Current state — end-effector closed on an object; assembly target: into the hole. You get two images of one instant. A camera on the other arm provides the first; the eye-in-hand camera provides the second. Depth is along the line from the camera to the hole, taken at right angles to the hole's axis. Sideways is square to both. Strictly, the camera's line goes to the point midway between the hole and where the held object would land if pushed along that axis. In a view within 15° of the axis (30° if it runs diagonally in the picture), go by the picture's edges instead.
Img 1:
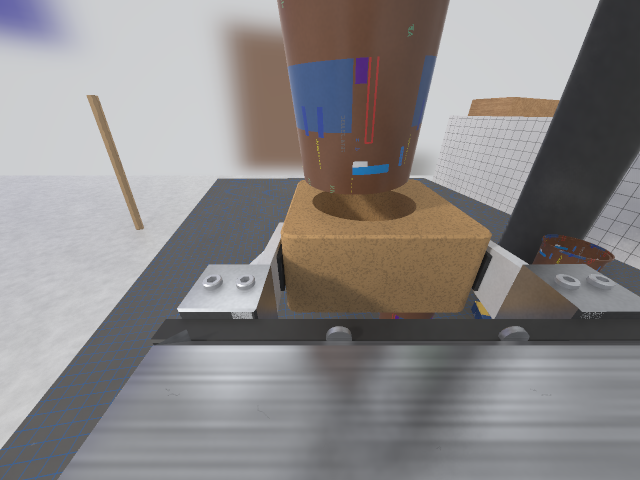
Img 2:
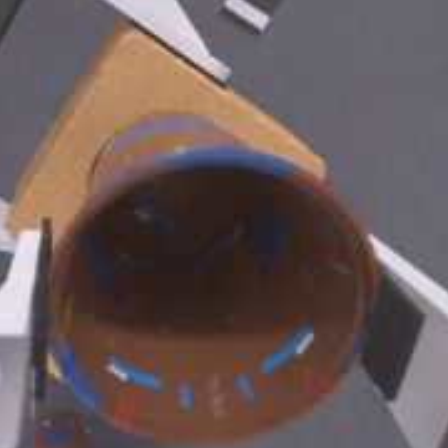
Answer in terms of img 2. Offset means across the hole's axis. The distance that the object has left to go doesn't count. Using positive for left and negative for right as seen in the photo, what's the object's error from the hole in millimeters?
-1.7 mm
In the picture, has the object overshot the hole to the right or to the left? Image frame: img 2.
It has overshot to the right.
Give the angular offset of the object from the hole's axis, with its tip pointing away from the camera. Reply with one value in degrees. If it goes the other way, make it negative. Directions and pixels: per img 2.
6.1
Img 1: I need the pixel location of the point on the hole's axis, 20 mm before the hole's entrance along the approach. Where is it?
(367, 151)
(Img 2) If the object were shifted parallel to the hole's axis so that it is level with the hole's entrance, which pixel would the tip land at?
(162, 172)
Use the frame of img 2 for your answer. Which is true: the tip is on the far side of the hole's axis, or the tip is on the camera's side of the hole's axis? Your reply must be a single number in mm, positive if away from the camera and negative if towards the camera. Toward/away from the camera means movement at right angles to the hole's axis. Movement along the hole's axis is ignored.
-4.9
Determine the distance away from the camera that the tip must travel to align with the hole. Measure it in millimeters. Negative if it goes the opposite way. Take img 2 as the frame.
4.9
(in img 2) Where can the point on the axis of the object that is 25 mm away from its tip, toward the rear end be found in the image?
(177, 218)
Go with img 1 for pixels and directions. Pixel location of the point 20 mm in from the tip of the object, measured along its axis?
(357, 117)
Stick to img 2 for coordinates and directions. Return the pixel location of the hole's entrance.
(162, 189)
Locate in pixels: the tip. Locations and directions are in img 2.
(168, 187)
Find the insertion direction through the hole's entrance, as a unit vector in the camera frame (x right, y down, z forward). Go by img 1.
[0.00, 0.88, 0.48]
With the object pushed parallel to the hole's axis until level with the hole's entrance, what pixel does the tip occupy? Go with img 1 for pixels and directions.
(353, 203)
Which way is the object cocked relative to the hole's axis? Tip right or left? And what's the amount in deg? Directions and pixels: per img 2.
1.1° right
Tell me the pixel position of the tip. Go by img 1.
(355, 174)
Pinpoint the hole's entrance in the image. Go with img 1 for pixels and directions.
(362, 200)
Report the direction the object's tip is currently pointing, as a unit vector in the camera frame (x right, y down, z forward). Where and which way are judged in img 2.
[0.05, -0.41, 0.91]
